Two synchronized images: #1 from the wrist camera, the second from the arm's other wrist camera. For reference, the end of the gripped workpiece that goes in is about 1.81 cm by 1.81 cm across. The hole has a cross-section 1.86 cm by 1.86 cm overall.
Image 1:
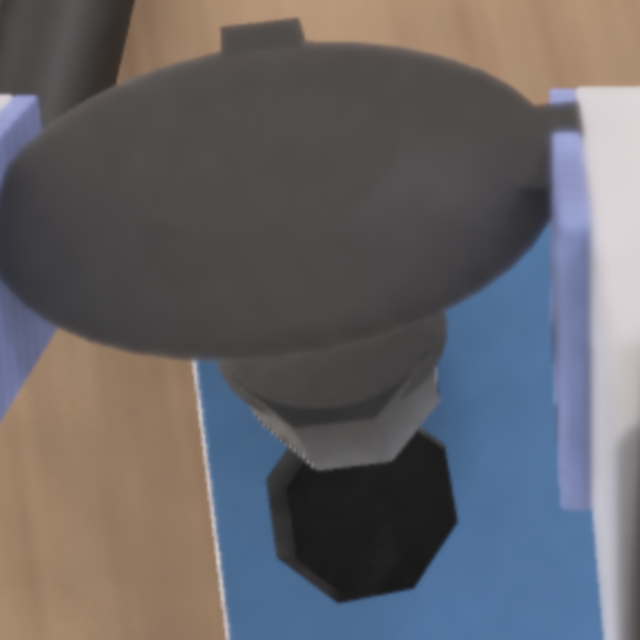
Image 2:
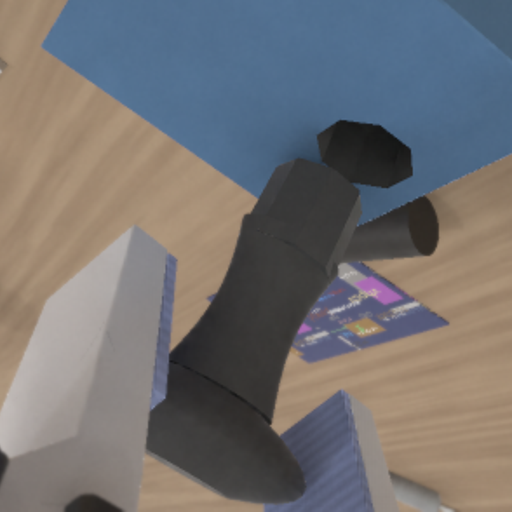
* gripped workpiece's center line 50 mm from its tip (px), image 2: (196, 434)

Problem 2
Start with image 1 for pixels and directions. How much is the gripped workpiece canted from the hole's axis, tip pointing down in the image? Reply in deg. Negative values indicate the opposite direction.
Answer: 9

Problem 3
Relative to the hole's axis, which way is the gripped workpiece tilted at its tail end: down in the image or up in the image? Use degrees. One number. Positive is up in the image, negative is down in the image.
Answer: 9

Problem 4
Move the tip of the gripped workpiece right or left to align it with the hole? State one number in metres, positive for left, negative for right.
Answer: -0.0012
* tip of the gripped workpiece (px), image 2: (320, 186)
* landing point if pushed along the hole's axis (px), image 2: (325, 173)
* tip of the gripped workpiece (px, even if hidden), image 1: (348, 378)

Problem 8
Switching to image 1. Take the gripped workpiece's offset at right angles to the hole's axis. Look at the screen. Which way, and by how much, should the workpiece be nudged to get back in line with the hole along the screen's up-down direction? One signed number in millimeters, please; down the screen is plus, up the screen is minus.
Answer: +11.7 mm

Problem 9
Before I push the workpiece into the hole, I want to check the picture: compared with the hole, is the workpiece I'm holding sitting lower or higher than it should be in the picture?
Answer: higher
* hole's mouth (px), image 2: (364, 155)
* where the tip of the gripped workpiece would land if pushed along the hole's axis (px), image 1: (352, 382)
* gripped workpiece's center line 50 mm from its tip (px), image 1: (272, 190)
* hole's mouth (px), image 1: (361, 500)
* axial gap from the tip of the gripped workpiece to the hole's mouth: 0.0034 m
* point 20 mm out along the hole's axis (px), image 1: (337, 488)
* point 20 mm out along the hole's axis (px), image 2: (334, 241)

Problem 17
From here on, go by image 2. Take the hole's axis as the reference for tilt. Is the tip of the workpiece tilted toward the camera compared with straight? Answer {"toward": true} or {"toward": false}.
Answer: {"toward": true}

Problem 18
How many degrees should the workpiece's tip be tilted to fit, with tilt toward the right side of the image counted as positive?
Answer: -5°

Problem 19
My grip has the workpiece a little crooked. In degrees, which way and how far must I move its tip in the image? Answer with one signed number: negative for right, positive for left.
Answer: 5°
